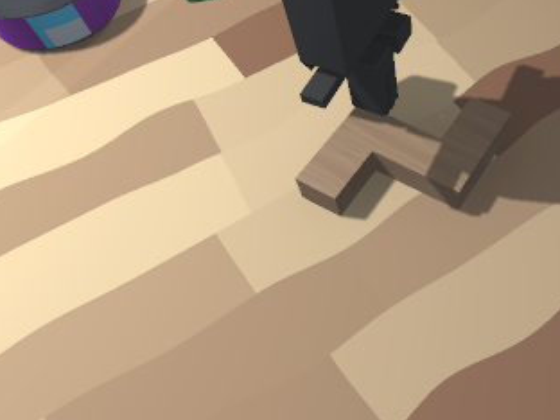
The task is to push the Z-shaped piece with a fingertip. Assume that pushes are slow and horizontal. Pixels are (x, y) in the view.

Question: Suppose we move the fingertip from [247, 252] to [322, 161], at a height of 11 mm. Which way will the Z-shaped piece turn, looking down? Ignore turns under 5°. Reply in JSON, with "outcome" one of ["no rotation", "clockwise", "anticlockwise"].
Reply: {"outcome": "clockwise"}
